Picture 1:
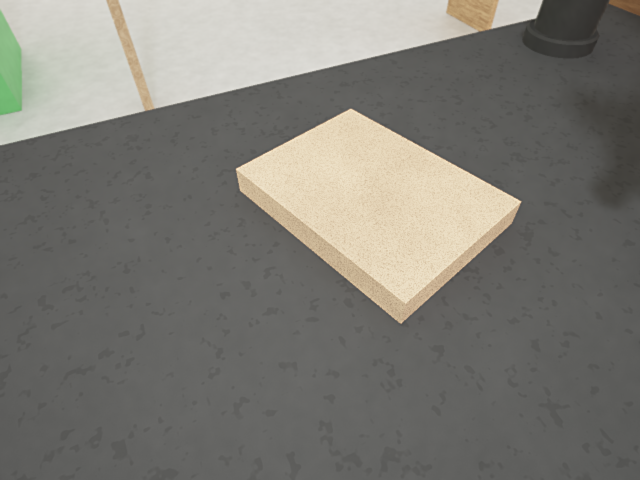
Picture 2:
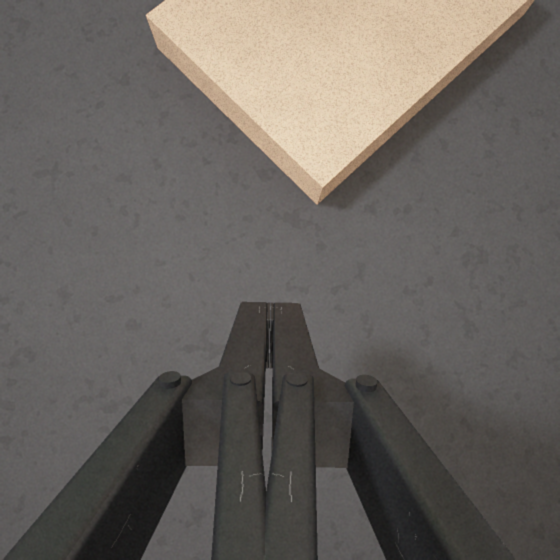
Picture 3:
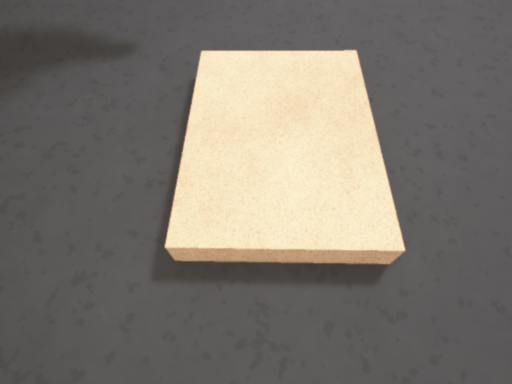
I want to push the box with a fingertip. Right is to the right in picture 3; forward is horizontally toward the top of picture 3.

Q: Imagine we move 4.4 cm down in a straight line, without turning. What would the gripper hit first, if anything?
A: Nothing
